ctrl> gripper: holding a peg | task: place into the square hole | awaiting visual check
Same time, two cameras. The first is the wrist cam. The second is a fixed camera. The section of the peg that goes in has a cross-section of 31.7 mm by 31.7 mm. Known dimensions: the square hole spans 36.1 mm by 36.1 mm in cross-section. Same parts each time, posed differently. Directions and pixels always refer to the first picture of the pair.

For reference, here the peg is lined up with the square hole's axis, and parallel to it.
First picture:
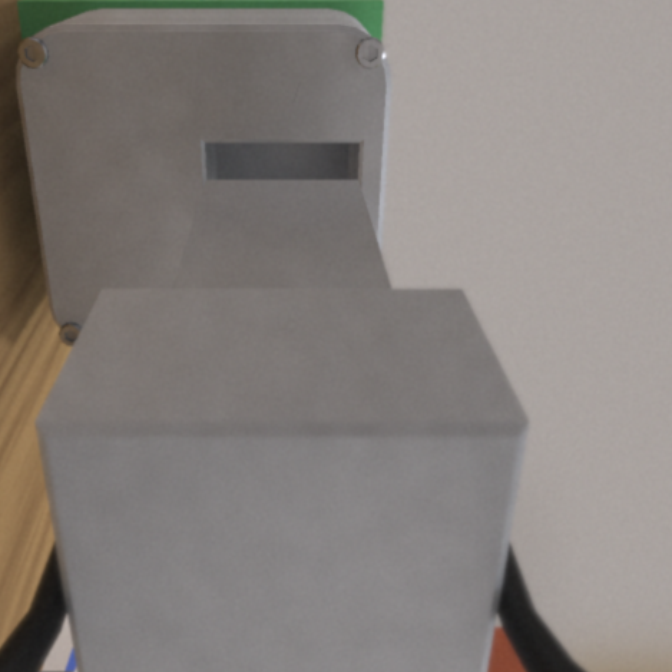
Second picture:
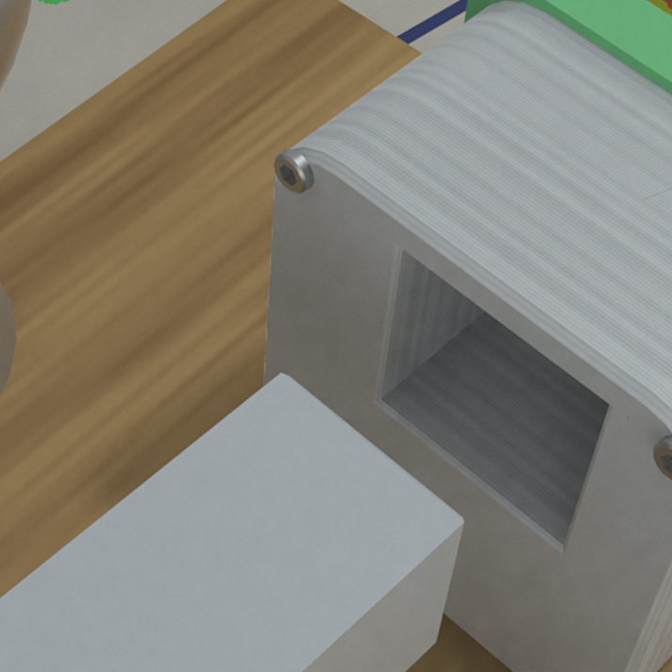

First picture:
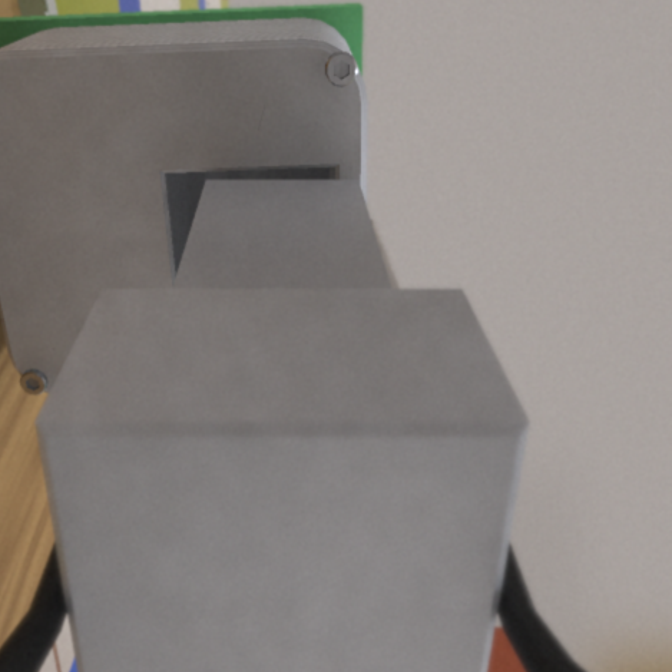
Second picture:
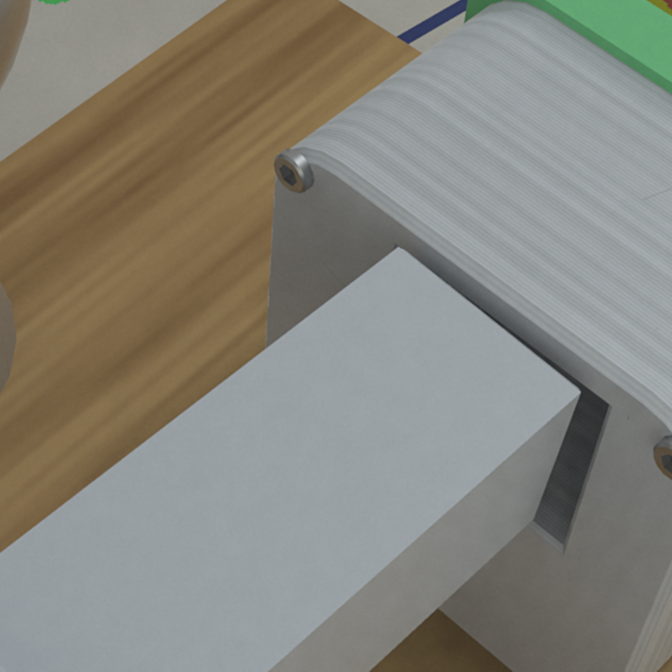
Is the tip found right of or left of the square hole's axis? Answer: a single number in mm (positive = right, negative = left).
6.1
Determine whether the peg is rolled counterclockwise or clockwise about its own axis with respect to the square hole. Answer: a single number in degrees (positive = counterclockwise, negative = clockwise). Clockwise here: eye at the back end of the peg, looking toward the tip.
-2.1
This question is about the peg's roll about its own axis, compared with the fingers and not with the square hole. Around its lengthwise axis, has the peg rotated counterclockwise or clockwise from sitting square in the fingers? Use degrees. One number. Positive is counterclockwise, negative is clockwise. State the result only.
0.0
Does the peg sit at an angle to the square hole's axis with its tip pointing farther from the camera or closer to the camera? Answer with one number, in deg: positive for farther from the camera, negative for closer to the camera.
0.5
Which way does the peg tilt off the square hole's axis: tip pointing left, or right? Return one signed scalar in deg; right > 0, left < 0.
-0.7
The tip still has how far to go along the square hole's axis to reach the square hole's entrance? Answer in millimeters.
2.3 mm

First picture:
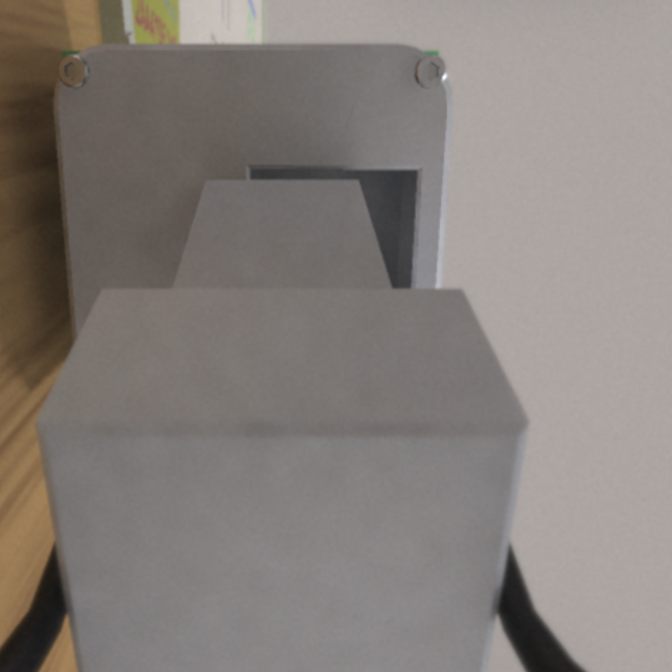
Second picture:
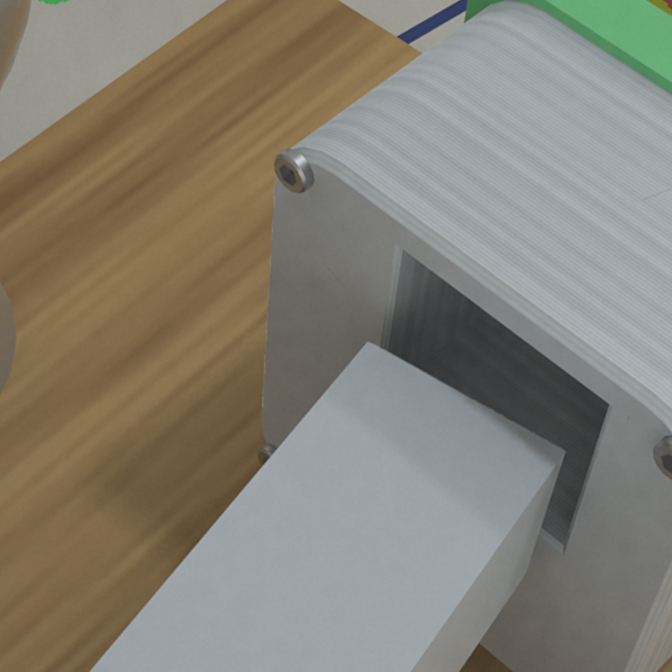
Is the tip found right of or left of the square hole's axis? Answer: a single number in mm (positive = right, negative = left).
-10.9
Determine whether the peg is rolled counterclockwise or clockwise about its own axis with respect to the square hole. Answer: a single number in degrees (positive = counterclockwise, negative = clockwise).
0.0
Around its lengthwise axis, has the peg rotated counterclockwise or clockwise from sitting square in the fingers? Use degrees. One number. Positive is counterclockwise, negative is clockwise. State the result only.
0.0
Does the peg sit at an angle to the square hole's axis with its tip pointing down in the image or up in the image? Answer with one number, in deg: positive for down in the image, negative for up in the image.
-10.6
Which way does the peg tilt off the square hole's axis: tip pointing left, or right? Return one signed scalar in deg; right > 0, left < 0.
-2.2
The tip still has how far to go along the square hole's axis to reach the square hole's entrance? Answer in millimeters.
3.5 mm

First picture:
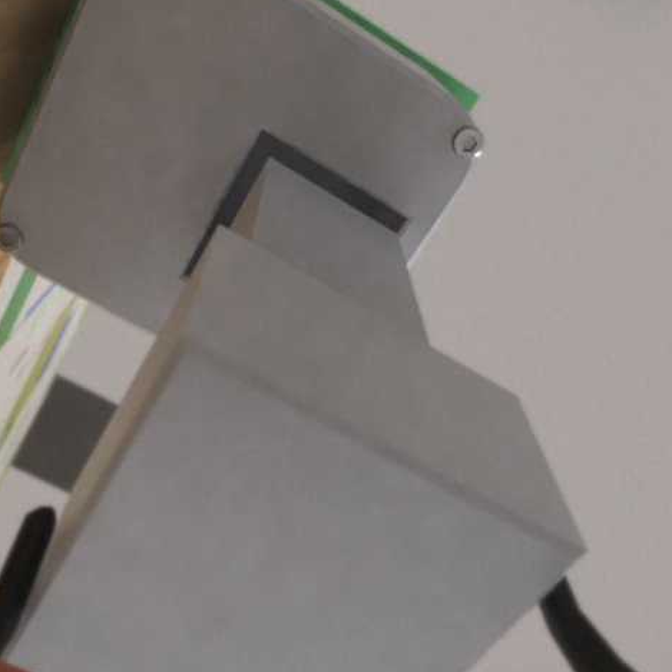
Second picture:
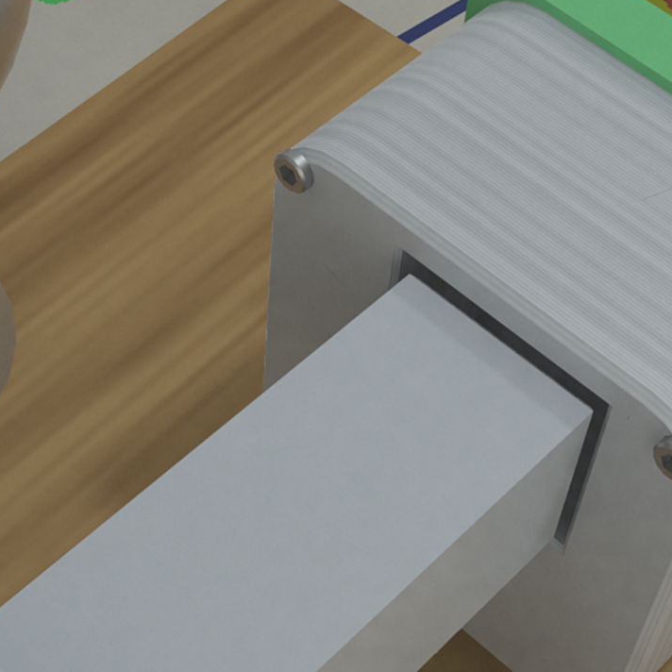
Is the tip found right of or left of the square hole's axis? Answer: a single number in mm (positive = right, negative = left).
0.9
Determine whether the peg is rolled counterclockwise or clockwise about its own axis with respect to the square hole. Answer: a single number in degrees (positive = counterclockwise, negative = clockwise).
0.0
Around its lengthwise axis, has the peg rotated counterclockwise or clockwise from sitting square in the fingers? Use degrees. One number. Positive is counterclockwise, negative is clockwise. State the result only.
-30.3
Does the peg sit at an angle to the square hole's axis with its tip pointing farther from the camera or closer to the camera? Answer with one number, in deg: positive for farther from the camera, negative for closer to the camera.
-0.4
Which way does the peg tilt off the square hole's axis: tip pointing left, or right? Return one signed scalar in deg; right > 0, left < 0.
0.1
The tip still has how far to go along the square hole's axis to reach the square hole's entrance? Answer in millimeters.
0.8 mm

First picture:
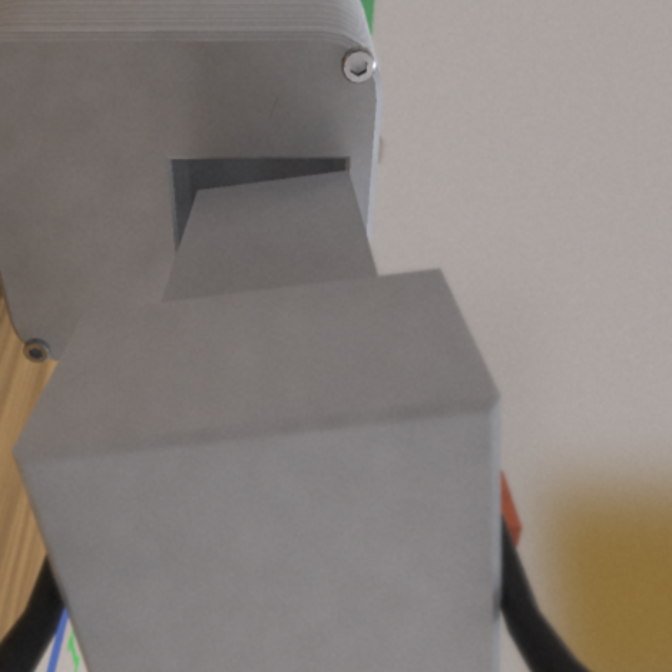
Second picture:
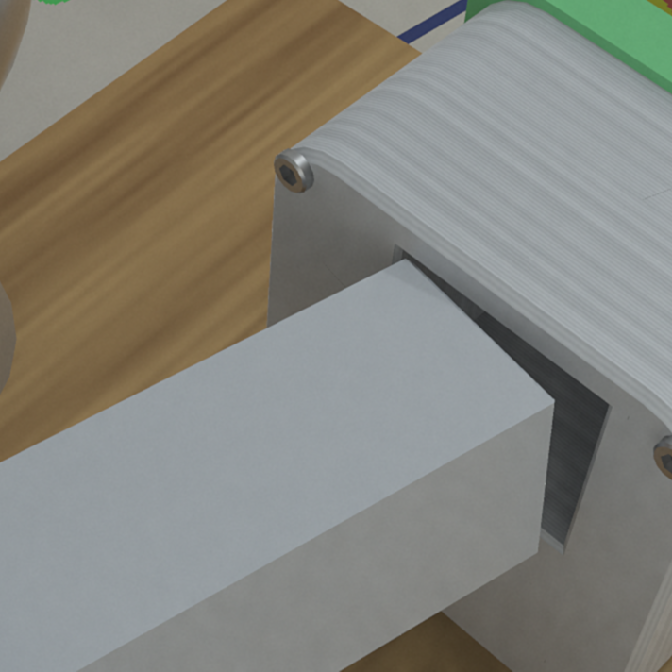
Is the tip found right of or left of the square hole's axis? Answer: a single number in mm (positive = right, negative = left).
4.9
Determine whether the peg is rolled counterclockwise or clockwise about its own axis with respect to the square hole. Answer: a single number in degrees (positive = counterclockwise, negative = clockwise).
7.4
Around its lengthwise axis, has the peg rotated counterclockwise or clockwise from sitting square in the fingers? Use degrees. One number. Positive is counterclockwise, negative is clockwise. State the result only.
7.4
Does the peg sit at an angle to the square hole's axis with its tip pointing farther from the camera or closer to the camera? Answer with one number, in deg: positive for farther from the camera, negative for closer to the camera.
12.3
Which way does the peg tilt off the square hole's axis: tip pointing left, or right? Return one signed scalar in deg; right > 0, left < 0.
0.7
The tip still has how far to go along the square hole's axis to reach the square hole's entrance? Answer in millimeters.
3.6 mm
